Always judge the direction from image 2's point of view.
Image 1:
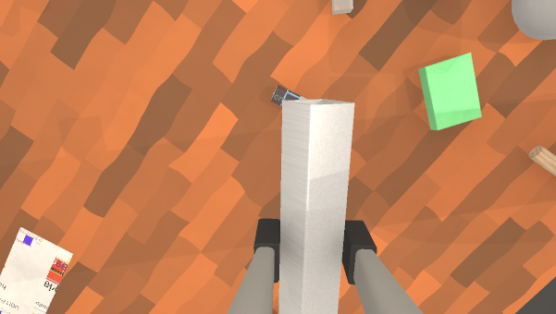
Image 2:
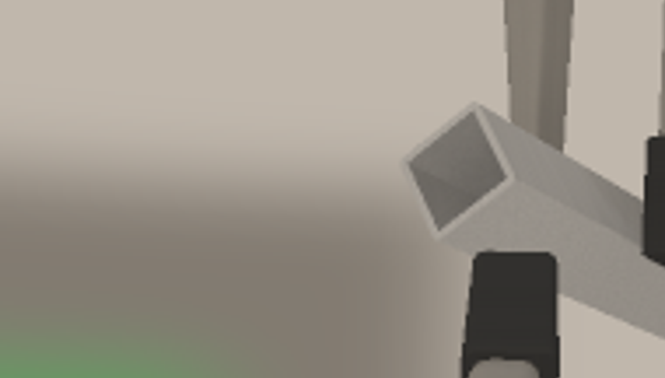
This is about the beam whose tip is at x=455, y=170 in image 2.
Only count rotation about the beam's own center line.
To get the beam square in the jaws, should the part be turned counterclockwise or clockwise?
Clockwise
